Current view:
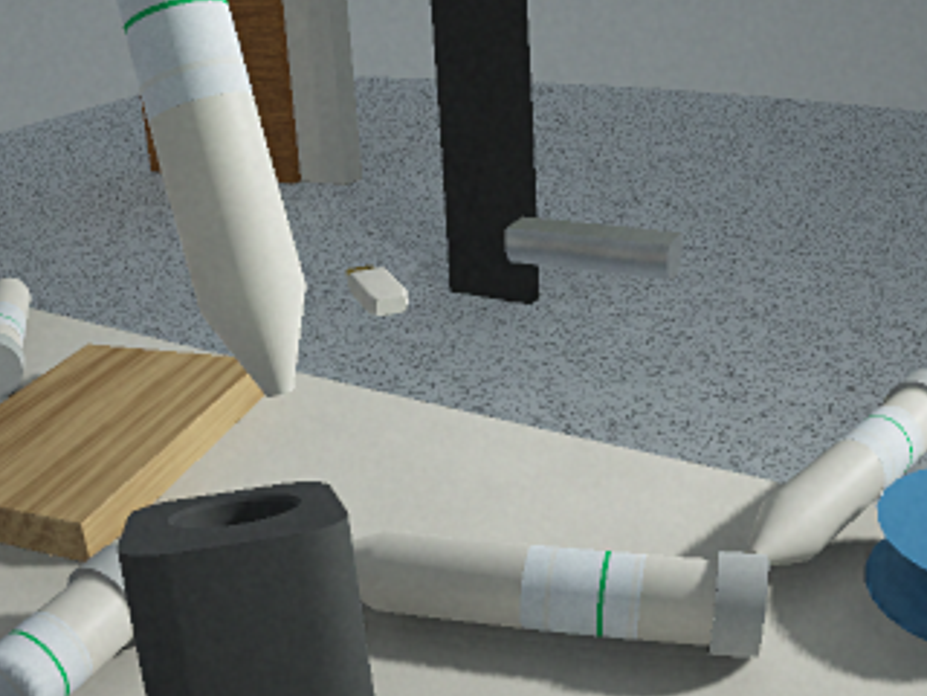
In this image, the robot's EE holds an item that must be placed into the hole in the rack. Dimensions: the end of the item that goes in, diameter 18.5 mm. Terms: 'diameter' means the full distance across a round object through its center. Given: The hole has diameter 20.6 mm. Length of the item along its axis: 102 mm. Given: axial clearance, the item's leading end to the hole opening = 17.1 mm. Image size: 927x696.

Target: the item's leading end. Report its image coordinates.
(280, 393)
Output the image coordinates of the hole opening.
(234, 510)
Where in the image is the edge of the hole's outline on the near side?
(234, 523)
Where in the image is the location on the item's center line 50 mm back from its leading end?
(201, 112)
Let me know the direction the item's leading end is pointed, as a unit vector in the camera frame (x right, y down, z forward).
[0.27, 0.96, 0.05]
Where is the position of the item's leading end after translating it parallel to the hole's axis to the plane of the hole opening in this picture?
(294, 491)
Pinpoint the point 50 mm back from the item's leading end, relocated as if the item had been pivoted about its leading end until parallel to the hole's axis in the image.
(239, 103)
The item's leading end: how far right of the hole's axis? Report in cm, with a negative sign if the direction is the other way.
1.05
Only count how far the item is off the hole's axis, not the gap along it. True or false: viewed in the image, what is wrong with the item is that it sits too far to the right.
True
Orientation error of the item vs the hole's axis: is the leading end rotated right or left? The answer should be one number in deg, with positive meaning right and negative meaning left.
8
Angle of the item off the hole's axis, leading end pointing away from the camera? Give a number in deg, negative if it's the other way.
-1
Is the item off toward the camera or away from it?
away
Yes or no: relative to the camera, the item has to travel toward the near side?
Yes
